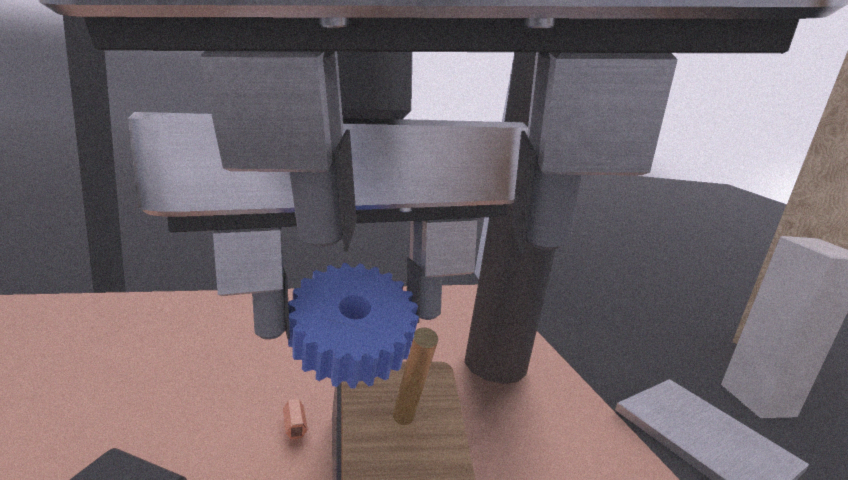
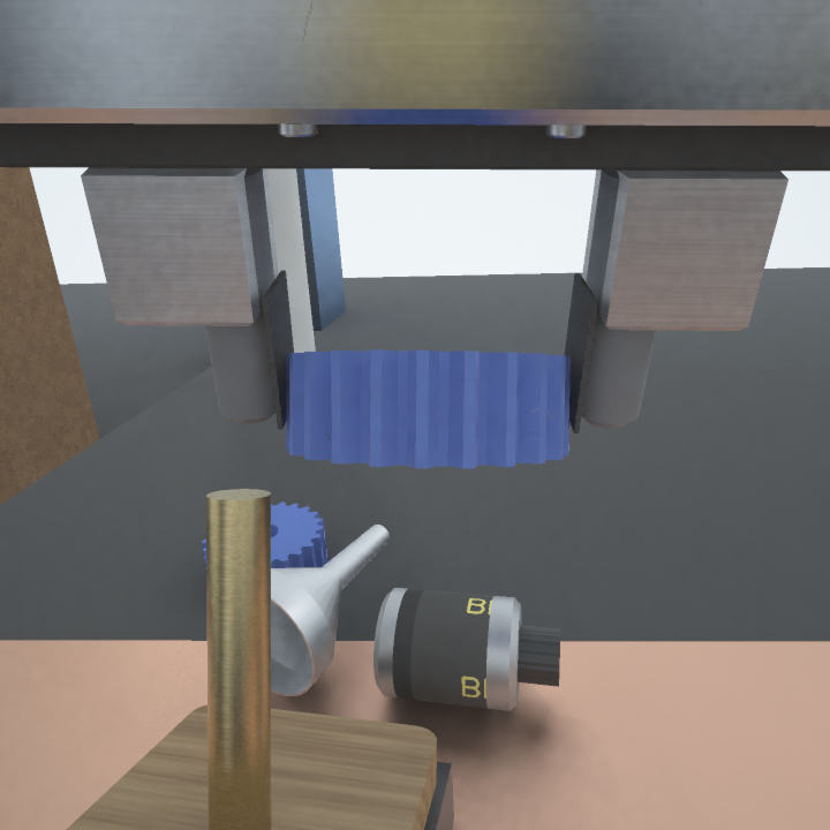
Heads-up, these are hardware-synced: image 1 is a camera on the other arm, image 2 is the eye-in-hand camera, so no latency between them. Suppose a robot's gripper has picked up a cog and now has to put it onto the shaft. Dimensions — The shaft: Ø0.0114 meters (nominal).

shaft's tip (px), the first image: (425, 337)
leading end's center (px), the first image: (351, 335)
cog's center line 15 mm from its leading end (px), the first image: (354, 310)
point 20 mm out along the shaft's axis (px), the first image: (434, 306)
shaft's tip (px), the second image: (239, 494)
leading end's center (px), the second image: (427, 449)
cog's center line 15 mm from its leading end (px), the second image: (428, 366)
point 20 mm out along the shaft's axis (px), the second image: (238, 384)
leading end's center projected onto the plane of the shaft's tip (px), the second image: (426, 496)
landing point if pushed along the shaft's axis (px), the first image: (349, 348)

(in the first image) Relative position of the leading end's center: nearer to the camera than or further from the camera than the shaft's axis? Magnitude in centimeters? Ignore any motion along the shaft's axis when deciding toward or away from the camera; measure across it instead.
nearer, 1.41 cm

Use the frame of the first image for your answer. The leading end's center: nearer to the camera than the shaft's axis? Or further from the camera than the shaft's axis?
nearer

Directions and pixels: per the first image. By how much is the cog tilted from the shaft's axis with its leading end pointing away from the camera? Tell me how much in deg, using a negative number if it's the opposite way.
0

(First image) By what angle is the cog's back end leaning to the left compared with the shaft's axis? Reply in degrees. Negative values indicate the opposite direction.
0
